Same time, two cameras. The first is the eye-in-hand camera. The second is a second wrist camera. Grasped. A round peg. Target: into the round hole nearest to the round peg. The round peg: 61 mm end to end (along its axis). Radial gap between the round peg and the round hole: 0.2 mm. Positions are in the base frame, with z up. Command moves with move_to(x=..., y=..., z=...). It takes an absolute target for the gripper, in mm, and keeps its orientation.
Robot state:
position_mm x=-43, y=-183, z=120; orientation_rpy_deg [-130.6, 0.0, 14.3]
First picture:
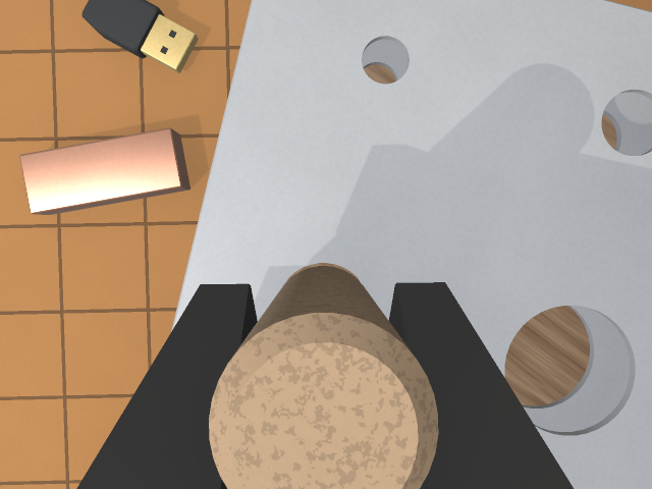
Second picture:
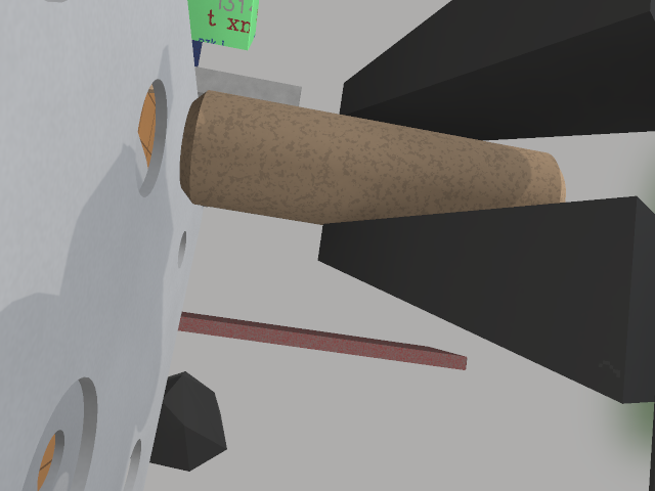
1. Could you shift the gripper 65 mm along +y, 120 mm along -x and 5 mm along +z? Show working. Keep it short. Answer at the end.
Now at x=-43, y=-183, z=120
Move by x=-120, y=65, z=5
x: -43 - 120 = -163
y: -183 + 65 = -118
z: 120 + 5 = 125
Final answer: move_to(x=-163, y=-118, z=125)
